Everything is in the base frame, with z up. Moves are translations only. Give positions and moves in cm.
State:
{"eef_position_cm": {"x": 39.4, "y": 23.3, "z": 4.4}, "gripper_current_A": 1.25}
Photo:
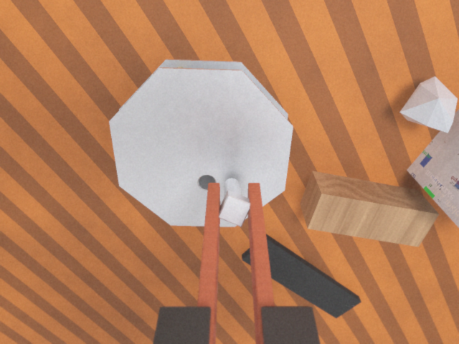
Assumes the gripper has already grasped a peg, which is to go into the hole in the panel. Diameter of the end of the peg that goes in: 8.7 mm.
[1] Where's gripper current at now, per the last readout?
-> 1.25 A

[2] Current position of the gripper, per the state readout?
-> {"x": 39.4, "y": 23.3, "z": 4.4}

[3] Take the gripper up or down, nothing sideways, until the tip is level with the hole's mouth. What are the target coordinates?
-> {"x": 39.4, "y": 23.3, "z": 4.0}
